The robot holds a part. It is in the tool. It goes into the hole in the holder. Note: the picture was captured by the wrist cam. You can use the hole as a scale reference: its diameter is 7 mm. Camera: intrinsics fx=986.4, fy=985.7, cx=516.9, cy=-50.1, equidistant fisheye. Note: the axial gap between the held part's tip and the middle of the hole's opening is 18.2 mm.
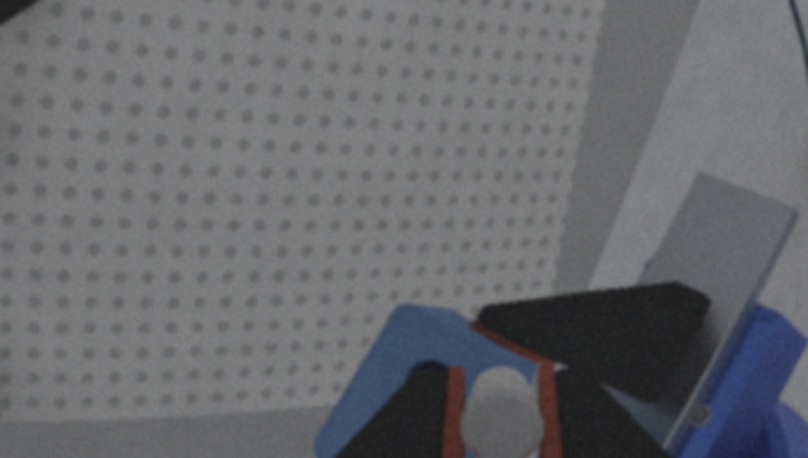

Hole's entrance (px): [430, 385]
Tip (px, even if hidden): [501, 394]
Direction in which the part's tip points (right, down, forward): [-0.02, 0.36, 0.93]
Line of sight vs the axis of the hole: 8°
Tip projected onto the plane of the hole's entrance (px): [508, 384]
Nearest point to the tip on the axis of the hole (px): [411, 396]
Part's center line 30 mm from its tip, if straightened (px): [483, 421]
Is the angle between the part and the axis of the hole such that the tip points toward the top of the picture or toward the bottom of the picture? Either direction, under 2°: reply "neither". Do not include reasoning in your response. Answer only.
neither
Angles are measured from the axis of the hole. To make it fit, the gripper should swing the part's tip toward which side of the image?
Right
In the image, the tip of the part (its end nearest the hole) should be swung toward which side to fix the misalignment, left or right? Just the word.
right
